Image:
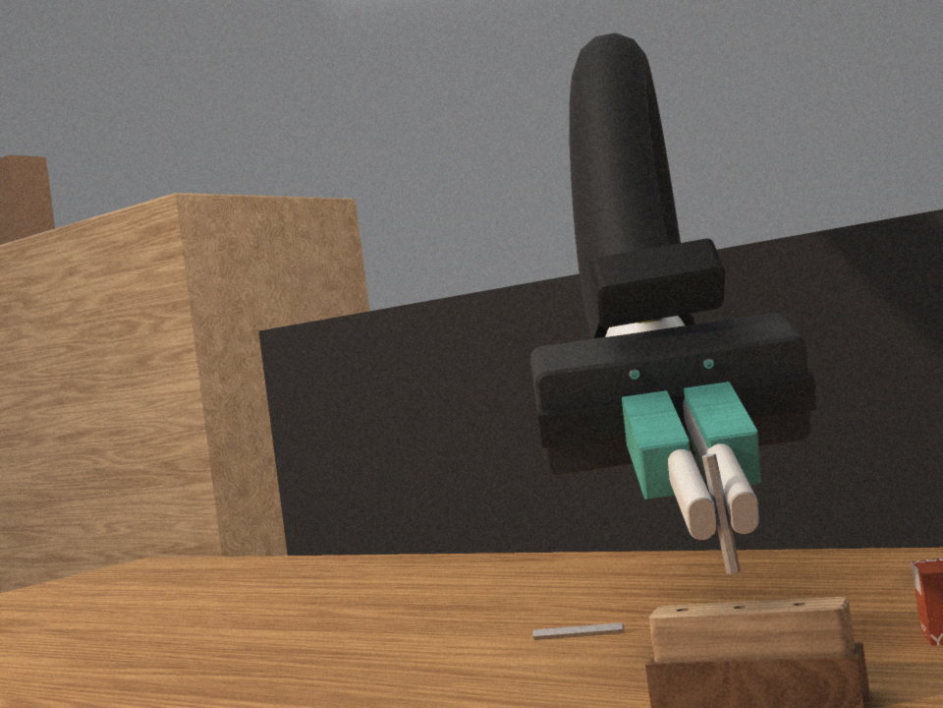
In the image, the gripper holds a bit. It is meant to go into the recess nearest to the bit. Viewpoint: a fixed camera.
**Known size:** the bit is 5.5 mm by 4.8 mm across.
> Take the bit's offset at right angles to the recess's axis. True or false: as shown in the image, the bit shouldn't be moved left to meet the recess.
True
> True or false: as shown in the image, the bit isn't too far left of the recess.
False
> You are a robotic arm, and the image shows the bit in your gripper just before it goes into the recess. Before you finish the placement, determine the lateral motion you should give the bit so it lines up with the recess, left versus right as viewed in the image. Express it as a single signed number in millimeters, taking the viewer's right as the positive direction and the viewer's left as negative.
+0.8 mm
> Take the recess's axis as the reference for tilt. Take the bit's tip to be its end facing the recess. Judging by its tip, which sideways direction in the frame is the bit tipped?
Right
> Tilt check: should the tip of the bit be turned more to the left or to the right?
left
